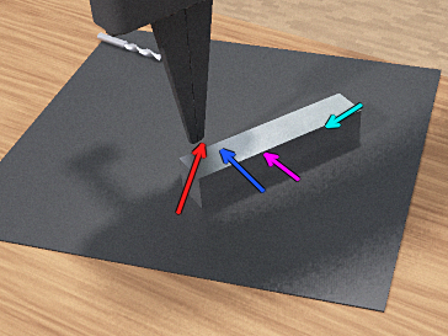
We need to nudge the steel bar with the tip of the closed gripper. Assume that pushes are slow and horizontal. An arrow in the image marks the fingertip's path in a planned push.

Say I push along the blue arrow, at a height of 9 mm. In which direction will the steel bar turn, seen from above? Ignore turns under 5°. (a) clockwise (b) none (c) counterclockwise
a
